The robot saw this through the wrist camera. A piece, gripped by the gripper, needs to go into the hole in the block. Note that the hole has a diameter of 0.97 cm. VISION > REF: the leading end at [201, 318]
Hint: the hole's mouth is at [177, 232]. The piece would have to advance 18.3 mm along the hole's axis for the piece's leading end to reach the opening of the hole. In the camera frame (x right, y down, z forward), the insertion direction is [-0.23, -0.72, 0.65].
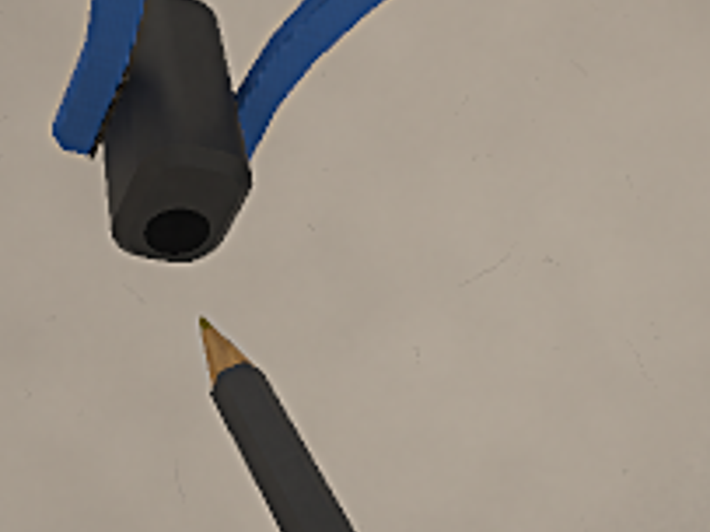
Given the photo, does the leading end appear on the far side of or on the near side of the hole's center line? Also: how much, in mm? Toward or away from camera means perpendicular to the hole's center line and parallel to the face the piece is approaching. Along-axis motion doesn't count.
Near side, 1.5 mm

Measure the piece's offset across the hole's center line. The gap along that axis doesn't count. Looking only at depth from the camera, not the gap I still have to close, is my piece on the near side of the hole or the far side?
It's on the near side.

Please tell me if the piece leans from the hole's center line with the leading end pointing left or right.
Left

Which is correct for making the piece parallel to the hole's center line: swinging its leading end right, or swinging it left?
Right

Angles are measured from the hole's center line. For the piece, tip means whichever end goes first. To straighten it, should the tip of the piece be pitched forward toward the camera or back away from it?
The tip should be pitched forward toward the camera.

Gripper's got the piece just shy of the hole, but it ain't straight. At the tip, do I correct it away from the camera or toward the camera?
Toward

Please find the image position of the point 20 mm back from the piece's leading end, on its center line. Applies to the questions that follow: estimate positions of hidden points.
[254, 416]

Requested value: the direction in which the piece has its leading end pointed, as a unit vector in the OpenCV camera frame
[-0.45, -0.57, 0.69]

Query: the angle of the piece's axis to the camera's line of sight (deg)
44°

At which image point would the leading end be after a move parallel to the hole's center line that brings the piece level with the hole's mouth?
[186, 223]

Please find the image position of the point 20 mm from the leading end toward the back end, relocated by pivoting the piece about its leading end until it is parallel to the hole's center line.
[220, 439]

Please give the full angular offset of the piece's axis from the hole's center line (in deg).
15°
